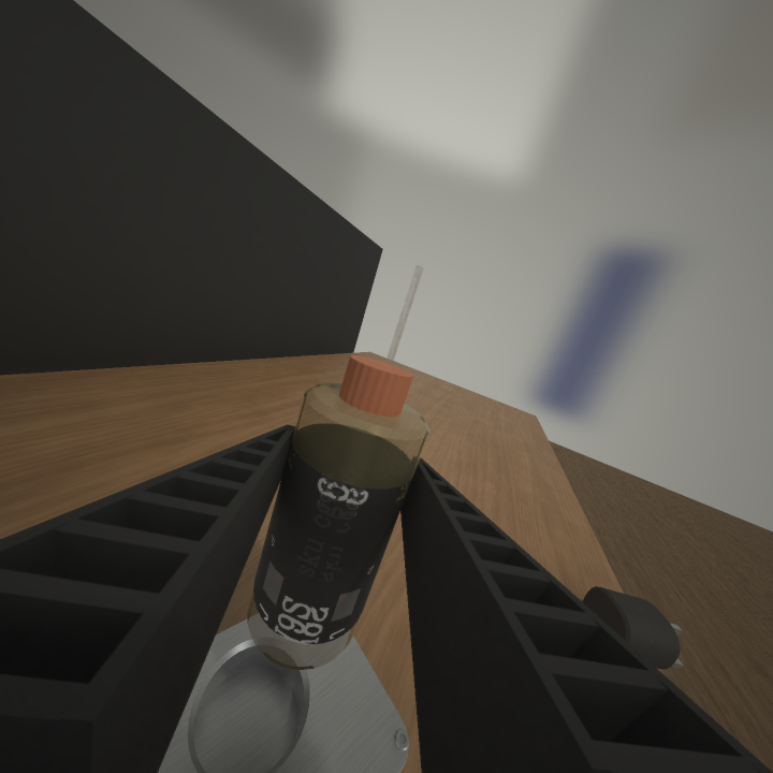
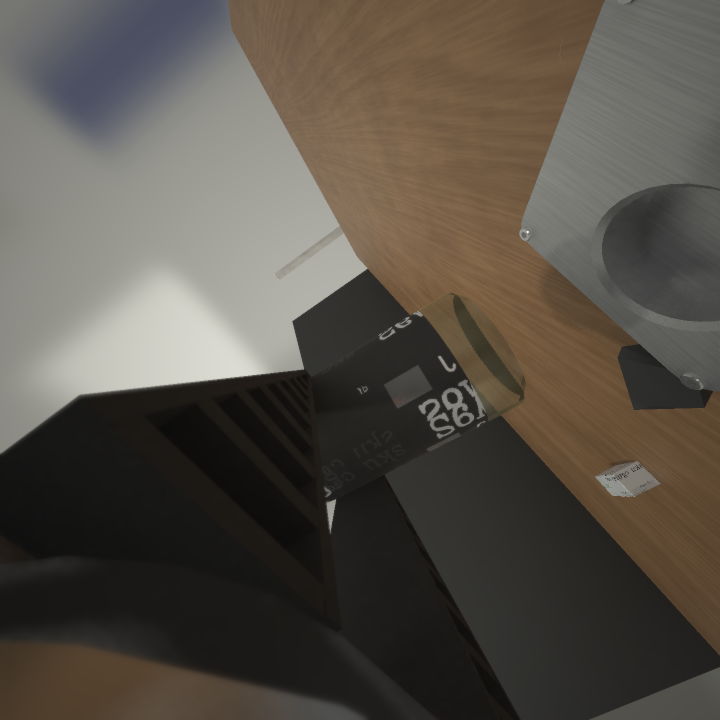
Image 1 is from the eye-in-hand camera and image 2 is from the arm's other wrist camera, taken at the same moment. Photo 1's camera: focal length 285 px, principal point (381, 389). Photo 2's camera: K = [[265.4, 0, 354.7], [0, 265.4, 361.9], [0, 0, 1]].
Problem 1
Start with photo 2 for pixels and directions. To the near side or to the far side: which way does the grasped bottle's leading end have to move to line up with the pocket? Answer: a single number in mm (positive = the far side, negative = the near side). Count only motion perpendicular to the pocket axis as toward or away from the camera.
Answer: +4

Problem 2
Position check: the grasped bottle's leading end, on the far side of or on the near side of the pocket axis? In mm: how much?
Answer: Near side, 4 mm

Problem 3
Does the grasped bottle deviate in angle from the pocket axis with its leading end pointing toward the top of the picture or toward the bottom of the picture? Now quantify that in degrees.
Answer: Down, 2°

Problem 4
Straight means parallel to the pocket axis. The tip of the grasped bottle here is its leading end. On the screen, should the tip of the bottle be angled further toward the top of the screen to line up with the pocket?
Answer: Yes
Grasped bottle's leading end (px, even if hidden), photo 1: (304, 609)
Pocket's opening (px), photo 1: (254, 700)
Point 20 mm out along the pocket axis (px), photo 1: (263, 668)
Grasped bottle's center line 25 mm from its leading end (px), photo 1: (322, 552)
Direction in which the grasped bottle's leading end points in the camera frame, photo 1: [-0.30, 0.93, 0.21]
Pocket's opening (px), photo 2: (666, 265)
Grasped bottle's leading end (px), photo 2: (485, 344)
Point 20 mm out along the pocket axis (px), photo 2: (599, 305)
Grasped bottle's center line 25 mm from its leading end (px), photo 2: (412, 385)
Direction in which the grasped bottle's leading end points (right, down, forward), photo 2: [0.84, -0.51, -0.18]
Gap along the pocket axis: 54 mm
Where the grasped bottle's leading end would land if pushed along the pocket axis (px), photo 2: (657, 238)
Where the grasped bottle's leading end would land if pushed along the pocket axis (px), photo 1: (275, 701)
